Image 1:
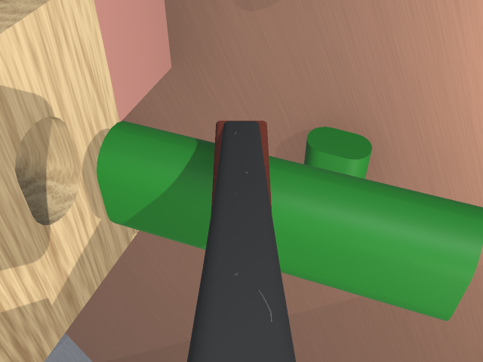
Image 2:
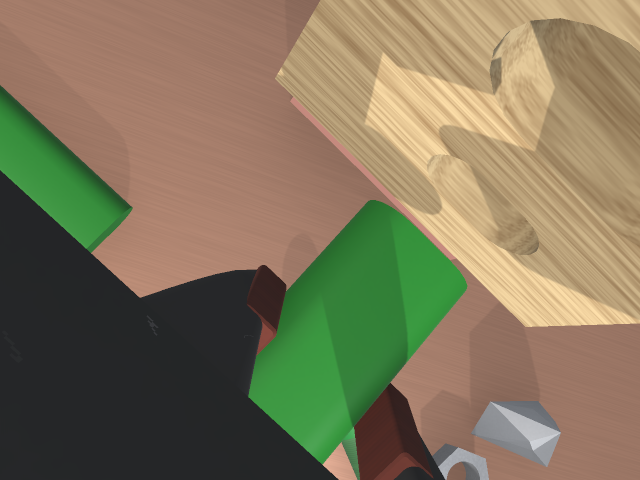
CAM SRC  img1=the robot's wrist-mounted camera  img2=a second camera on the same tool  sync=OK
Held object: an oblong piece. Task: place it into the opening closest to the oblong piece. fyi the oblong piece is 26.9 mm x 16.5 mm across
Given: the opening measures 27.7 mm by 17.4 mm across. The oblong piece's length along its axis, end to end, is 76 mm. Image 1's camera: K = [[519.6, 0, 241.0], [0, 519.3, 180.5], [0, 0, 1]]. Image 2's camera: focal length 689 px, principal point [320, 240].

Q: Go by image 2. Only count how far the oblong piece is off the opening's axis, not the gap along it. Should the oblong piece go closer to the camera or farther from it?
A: Closer
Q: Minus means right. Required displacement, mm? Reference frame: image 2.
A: -4.8 mm
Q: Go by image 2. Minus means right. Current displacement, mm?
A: 4.8 mm
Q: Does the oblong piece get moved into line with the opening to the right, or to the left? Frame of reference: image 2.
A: right
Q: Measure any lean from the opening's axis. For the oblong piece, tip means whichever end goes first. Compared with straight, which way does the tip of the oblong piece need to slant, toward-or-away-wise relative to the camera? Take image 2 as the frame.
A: Away from the camera
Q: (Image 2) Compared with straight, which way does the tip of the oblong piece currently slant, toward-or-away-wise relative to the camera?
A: Toward the camera
